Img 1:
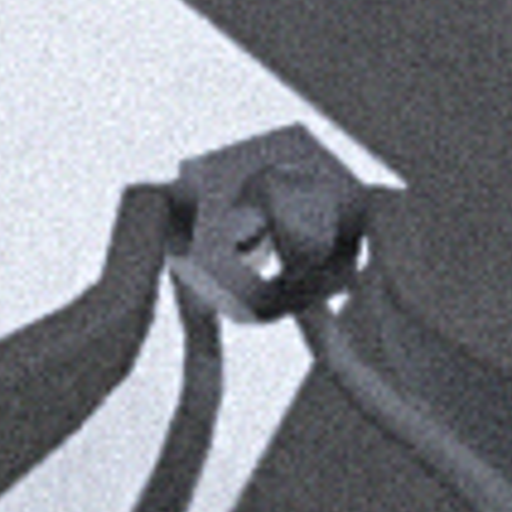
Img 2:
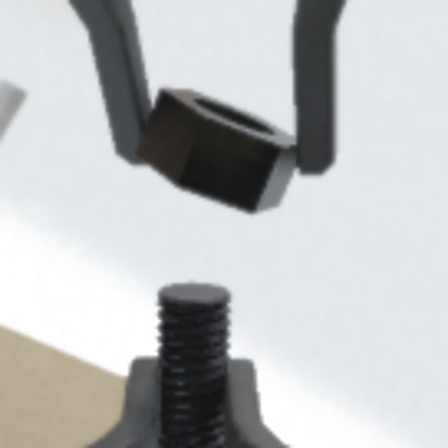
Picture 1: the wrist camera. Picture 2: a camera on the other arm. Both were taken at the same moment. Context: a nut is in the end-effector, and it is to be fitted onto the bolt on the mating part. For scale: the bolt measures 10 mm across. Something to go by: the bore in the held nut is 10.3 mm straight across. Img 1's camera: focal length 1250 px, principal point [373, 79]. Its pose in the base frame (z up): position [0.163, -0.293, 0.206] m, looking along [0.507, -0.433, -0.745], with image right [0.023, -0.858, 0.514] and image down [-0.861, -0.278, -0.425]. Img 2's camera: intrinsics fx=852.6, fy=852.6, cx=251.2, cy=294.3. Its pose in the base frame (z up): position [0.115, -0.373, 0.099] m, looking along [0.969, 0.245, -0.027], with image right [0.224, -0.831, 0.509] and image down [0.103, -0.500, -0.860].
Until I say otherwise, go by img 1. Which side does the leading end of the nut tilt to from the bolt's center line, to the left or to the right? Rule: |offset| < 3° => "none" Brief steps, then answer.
Leading end at [249, 226]
10 mm back along its center line: [290, 220]
If it were straight, that would be at [248, 218]
The difference has a component of 41.4 px to the right
At about 11.52 px/mm, that's 41.4 / 11.52 = 3.6 mm
Its rear end leans asin(3.6 / 10) = 21° that way, so its leading end points to the left
Final answer: Left
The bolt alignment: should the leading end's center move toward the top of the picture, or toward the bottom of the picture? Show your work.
Leading end at [249, 226], bolt at [226, 199]
Gap along the axis ≈ 14.4 mm
Pushed straight on, it lands at [249, 235]
Its miss has a component of 35.1 px toward the bottom of the picture
Scale that way ≈ 9.47 px/mm
Offset = 35.1 / 9.47 = 3.7 mm
Final answer: Up
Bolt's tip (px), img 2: [194, 290]
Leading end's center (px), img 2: [208, 183]
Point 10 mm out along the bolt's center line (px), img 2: [195, 213]
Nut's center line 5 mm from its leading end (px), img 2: [223, 144]
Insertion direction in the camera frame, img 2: [-0.03, 0.97, 0.25]
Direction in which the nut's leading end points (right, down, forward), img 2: [-0.38, 0.87, 0.31]
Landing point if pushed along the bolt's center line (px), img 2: [205, 299]
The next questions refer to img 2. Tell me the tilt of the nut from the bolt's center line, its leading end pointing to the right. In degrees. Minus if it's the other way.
-20
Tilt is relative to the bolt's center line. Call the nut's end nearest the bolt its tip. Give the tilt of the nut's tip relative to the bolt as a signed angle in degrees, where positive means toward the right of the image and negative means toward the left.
-20°
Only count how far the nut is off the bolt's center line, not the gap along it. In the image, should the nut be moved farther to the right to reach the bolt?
No
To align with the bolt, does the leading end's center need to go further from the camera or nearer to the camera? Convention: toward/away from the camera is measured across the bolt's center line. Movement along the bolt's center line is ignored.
Further
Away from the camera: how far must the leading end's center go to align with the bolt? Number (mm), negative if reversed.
4.2
